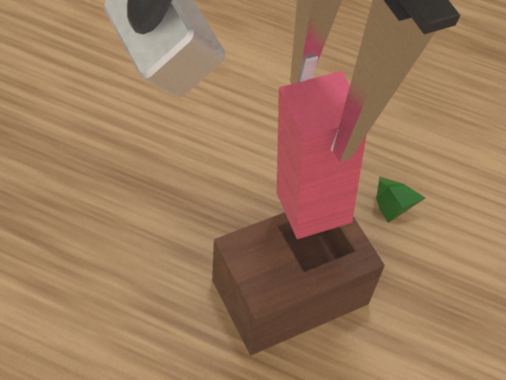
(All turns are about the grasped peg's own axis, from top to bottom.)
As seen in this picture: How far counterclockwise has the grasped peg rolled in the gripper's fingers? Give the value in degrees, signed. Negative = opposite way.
-7
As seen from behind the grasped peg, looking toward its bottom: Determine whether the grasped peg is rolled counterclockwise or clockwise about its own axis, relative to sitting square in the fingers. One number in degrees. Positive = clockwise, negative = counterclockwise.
7
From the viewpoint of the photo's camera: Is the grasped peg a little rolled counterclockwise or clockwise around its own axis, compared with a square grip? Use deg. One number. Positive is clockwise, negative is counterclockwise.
7
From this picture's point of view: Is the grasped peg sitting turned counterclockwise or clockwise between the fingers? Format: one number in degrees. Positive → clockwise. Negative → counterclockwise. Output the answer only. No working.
7
